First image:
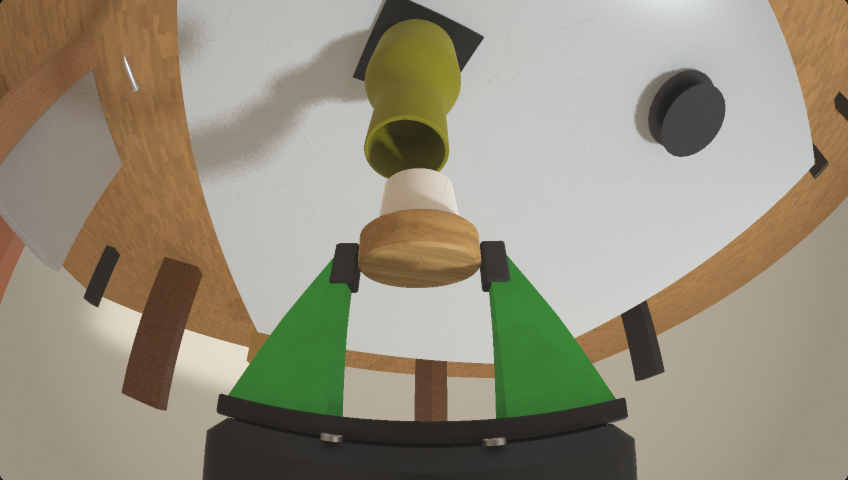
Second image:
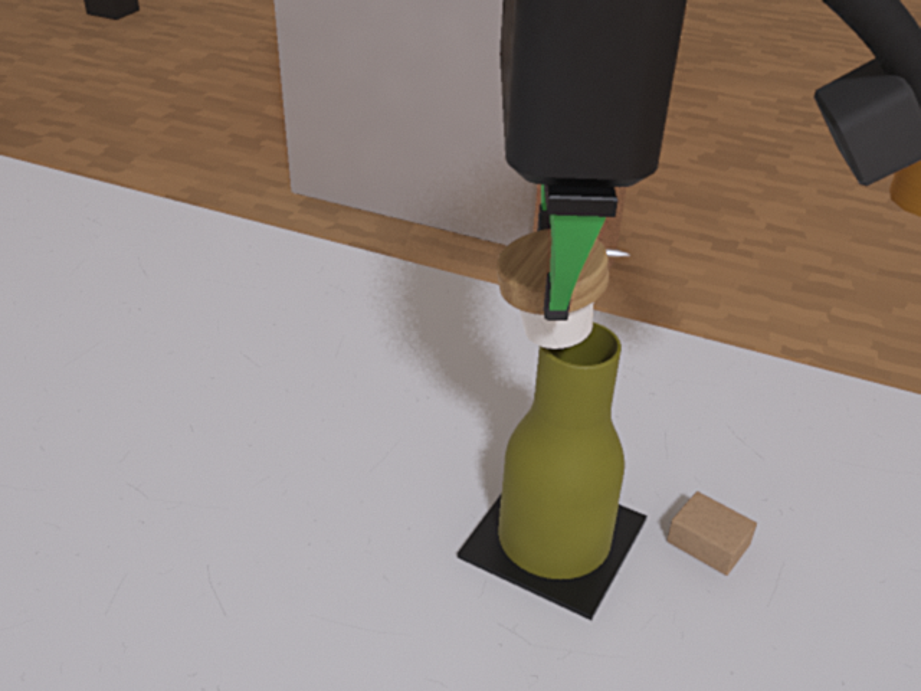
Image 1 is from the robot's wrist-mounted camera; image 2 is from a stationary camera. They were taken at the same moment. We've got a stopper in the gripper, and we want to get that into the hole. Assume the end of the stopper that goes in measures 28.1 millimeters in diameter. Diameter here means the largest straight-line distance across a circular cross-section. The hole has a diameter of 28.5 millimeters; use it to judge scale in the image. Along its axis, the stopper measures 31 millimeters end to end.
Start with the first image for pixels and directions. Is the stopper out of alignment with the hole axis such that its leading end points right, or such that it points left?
left
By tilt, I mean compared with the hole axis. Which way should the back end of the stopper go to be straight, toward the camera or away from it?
Toward the camera, by 10°.
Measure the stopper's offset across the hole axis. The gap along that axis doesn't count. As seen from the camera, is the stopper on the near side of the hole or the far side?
far
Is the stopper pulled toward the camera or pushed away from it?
pushed
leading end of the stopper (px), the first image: [418, 190]
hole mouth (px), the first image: [406, 152]
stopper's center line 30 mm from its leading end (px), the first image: [419, 267]
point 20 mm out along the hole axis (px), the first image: [403, 190]
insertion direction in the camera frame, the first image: [0.01, -0.81, 0.59]
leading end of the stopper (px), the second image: [558, 326]
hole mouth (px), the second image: [580, 342]
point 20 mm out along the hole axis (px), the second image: [586, 299]
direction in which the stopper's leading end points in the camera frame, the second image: [0.15, 0.77, 0.62]
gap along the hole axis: 10 mm
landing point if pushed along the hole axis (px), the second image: [555, 348]
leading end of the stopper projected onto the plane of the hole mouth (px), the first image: [418, 172]
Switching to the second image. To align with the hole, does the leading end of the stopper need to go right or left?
right
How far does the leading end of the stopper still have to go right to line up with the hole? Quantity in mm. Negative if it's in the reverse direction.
9
